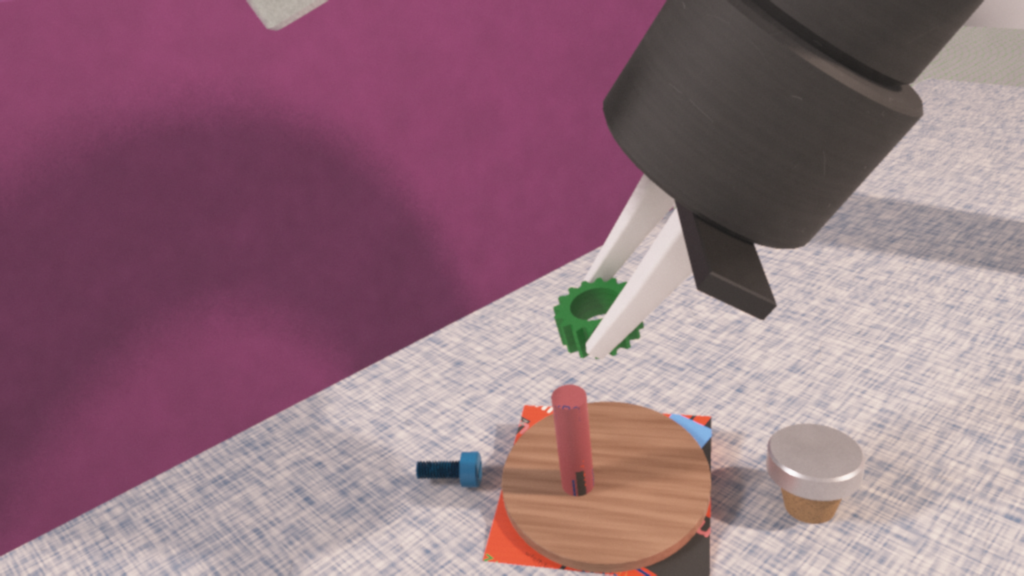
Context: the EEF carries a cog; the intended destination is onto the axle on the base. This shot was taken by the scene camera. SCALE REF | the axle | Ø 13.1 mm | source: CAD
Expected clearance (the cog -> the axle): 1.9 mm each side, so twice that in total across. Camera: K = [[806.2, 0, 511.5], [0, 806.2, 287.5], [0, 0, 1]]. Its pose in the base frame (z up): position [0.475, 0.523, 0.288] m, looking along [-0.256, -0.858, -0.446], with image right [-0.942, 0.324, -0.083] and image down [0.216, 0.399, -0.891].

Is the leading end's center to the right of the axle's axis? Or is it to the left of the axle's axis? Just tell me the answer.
right

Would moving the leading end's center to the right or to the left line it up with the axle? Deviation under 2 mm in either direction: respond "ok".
left

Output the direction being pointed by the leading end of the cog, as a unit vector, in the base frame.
[-0.22, -0.09, -0.97]

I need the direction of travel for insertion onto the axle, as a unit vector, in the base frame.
[-0.09, -0.14, -0.99]

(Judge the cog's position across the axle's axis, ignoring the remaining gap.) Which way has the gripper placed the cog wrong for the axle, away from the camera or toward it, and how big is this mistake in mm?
Toward the camera, 4.6 mm.

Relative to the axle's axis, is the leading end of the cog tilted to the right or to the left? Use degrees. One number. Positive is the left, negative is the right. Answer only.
-8.6

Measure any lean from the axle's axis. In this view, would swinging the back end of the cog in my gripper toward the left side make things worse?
Yes

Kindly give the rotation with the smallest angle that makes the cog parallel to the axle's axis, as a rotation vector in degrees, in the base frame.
[-3, -8, 1]

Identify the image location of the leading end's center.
[602, 330]

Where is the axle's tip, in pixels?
[568, 396]

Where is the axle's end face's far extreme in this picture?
[568, 384]

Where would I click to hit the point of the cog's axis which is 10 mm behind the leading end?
[595, 307]

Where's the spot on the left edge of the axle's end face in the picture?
[551, 398]

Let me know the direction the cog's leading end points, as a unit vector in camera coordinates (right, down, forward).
[0.26, 0.78, 0.56]

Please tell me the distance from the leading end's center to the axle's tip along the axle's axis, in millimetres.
33.8

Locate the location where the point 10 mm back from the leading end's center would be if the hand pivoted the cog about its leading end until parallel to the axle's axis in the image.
[600, 307]

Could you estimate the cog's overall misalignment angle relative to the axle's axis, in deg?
8.6
